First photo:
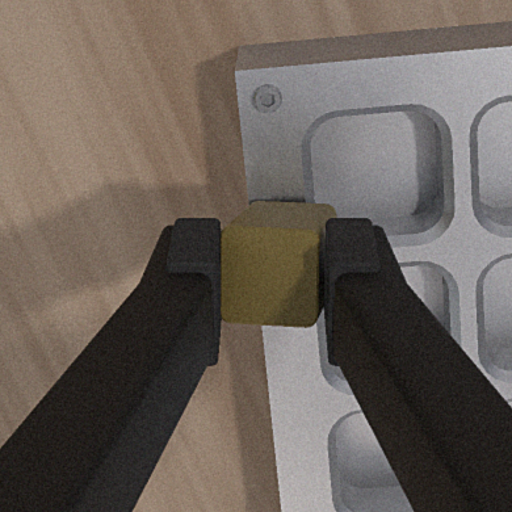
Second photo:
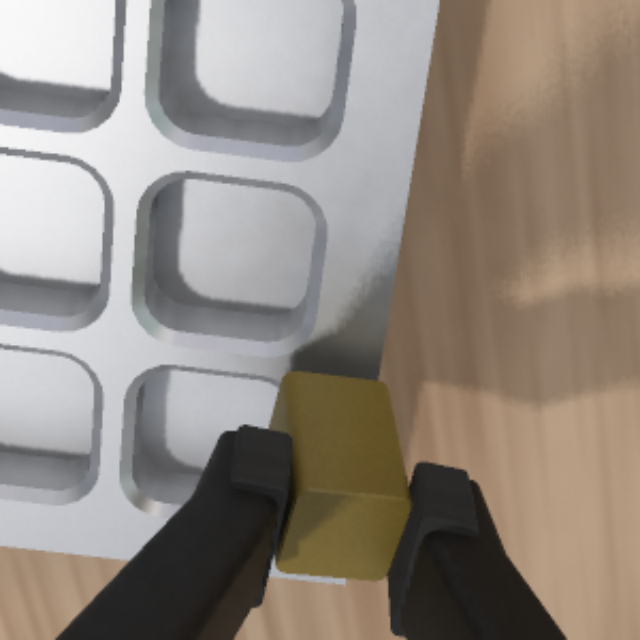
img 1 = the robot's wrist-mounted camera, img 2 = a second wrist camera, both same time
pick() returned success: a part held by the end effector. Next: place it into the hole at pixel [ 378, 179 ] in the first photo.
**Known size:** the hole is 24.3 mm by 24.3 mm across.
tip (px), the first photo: (291, 245)
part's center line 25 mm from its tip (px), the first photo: (269, 276)
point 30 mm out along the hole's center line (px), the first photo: (393, 238)
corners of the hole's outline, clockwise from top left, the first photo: (308, 122), (441, 110), (447, 234), (318, 245)
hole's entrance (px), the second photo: (209, 448)
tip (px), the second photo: (325, 416)
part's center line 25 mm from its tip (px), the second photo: (342, 533)
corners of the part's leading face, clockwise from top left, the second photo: (283, 367), (391, 381), (364, 462), (261, 451)
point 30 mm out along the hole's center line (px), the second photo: (189, 556)
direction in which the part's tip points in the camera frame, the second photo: [-0.10, -0.63, 0.77]
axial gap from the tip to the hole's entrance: 4 mm
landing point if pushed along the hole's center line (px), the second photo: (326, 404)
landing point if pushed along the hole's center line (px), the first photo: (291, 238)
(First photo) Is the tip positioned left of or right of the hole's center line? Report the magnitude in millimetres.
left, 18 mm
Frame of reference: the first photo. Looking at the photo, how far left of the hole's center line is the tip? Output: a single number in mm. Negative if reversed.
18
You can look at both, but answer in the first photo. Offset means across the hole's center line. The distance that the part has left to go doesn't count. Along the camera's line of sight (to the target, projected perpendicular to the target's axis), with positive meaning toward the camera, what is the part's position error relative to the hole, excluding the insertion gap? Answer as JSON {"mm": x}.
{"mm": -9}
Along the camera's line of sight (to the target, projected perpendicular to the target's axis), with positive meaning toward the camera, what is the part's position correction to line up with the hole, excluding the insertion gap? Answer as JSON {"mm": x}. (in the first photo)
{"mm": 9}
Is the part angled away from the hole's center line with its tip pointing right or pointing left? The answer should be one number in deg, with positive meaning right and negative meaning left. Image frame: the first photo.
8
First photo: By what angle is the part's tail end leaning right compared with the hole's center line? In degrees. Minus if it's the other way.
-8
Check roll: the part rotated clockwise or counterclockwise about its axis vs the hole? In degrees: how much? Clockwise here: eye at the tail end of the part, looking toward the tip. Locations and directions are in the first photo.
clockwise, 5°
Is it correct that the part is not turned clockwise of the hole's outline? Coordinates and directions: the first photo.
No
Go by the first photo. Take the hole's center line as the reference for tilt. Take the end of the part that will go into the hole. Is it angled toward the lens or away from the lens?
Away from the lens
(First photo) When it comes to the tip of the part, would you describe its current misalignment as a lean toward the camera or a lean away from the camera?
Away
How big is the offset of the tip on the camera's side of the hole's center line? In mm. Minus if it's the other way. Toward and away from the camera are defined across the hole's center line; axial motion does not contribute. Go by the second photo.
10
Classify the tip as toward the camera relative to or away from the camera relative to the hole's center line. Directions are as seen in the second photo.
toward
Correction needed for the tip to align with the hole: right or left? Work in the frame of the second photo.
left
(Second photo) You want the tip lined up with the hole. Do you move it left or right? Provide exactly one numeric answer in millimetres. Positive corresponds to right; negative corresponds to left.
-17
